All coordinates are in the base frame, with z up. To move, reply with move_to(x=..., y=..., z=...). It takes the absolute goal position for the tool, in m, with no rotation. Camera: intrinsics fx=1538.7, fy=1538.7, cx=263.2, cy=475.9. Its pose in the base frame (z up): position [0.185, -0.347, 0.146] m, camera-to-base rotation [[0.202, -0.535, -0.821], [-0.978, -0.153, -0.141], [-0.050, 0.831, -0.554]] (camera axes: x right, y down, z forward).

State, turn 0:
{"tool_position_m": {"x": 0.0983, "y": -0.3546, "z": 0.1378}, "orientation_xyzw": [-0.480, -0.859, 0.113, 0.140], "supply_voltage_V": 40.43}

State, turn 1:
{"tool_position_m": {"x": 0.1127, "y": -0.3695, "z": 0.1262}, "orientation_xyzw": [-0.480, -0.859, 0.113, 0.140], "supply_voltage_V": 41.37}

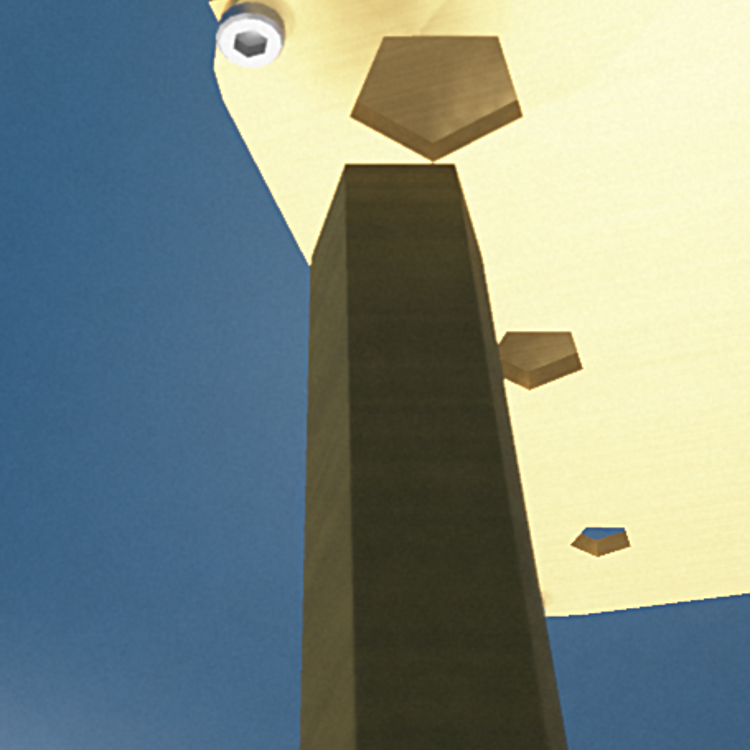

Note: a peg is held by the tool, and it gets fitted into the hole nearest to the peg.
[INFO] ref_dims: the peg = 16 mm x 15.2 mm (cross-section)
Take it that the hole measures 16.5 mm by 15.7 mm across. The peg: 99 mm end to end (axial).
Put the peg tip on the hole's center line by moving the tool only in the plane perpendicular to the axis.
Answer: move_to(x=0.1189, y=-0.3716, z=0.1262)
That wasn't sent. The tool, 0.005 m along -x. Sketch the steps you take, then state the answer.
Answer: Now at {"x": 0.1127, "y": -0.3695, "z": 0.1262}
Move by {"x": -0.0050, "y": 0.0000, "z": 0.0000}
x: 0.1127 - 0.0050 = 0.1077
y: -0.3695 + 0.0000 = -0.3695
z: 0.1262 + 0.0000 = 0.1262
Final answer: move_to(x=0.1077, y=-0.3695, z=0.1262)
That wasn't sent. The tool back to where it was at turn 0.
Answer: move_to(x=0.0983, y=-0.3546, z=0.1378)
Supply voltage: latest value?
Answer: 41.37 V
